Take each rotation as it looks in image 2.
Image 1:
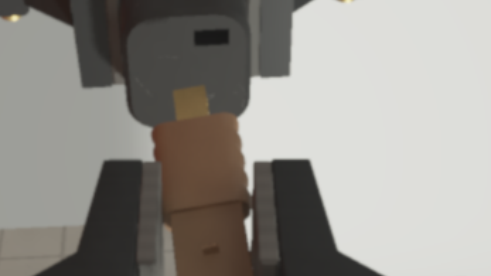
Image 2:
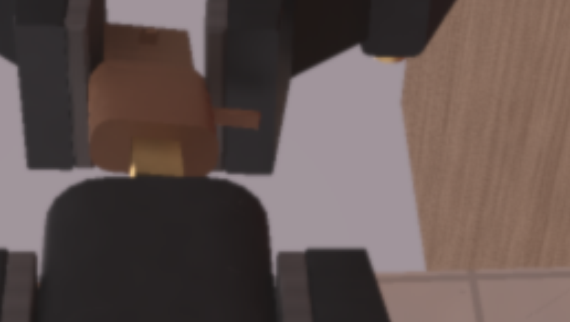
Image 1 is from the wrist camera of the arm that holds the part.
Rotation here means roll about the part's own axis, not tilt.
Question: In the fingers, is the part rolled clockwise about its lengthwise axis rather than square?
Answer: yes
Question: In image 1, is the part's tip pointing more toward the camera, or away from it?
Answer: away
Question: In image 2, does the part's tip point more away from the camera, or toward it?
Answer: toward
